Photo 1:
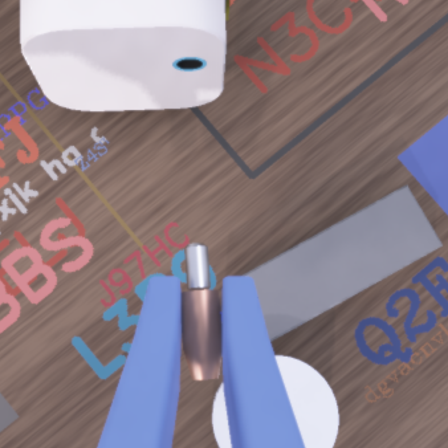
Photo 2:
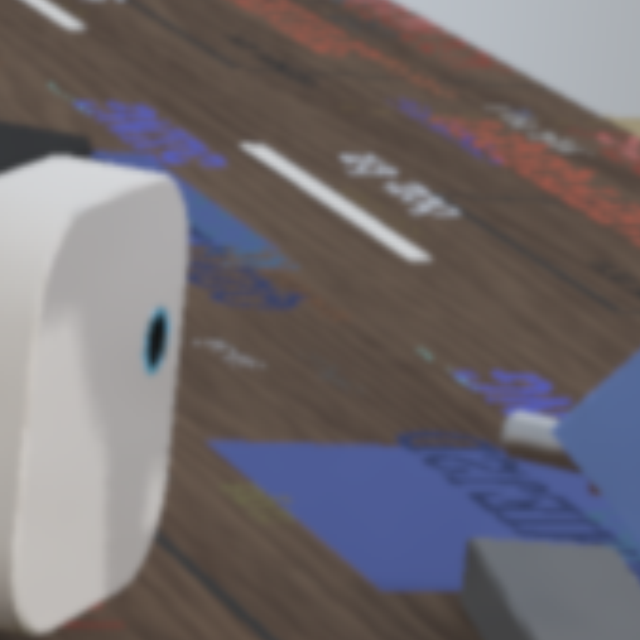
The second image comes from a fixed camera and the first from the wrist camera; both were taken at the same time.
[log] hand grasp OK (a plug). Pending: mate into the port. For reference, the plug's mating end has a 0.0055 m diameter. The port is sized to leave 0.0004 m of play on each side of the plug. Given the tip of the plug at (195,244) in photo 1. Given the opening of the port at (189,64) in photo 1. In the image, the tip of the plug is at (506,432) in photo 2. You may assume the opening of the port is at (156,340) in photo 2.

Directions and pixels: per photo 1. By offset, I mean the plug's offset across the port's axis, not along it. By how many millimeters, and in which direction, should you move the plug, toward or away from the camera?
3.1 mm toward the camera
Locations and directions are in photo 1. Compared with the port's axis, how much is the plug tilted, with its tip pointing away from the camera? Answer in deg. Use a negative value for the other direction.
-3.0
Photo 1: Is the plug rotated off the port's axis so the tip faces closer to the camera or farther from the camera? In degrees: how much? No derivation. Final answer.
3.0 deg closer
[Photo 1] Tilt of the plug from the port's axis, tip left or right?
Left
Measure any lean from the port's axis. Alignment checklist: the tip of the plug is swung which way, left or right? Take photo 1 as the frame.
left
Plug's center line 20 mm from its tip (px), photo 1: (201,330)
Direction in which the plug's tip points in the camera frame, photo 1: [-0.07, -1.00, 0.05]
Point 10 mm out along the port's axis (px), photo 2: (239,356)
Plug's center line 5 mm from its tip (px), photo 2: (548,442)
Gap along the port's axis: 41.9 mm
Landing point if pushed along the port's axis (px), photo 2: (153,367)
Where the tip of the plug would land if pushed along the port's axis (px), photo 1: (189,69)
